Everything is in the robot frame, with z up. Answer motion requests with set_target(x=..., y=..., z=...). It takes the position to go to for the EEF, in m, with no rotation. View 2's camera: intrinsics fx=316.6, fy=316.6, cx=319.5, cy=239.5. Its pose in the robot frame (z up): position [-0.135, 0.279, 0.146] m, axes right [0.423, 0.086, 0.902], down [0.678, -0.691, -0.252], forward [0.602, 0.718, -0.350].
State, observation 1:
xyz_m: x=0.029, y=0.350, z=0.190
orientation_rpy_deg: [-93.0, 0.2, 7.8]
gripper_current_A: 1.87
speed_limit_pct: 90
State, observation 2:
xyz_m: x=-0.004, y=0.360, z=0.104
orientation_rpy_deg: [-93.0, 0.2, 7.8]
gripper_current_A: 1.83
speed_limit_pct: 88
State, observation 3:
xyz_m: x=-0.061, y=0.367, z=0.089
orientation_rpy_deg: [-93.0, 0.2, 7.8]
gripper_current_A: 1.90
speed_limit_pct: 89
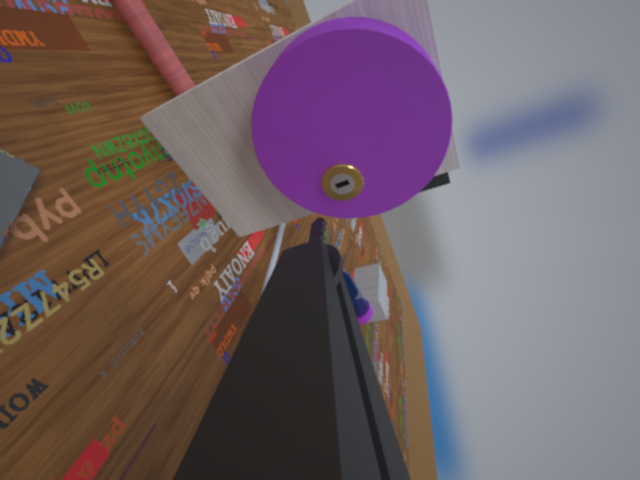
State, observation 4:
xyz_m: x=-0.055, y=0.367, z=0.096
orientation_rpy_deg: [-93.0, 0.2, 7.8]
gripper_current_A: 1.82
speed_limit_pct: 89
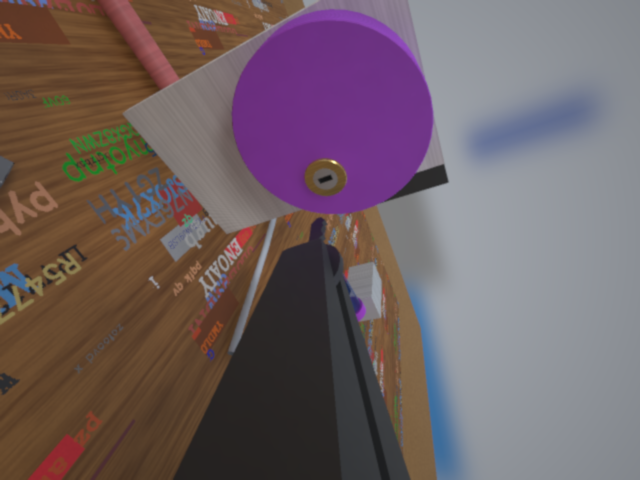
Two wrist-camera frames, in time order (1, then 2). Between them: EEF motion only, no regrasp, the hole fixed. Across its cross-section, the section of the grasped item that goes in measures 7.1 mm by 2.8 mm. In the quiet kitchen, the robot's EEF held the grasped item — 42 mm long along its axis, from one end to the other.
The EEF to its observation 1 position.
set_target(x=0.029, y=0.350, z=0.190)
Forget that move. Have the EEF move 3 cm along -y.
set_target(x=-0.055, y=0.337, z=0.096)
